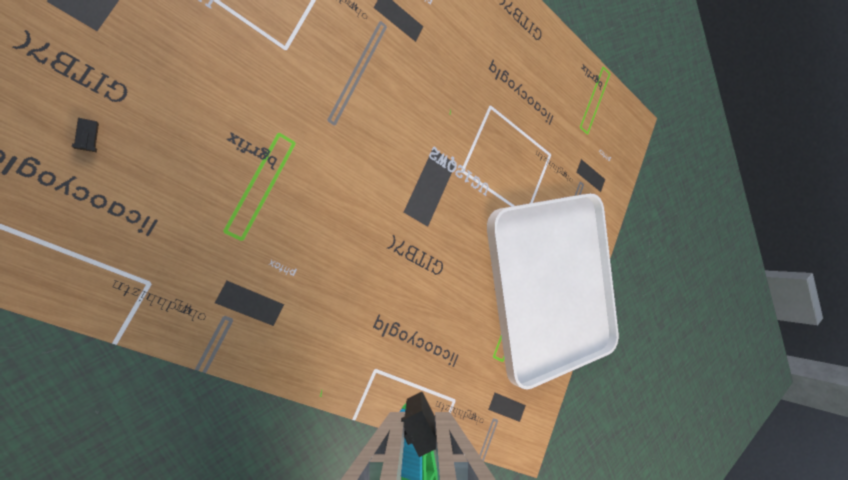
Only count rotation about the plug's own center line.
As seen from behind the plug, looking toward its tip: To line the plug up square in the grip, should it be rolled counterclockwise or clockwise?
clockwise
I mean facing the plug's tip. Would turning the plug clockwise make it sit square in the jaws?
no
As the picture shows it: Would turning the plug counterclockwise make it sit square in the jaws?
no
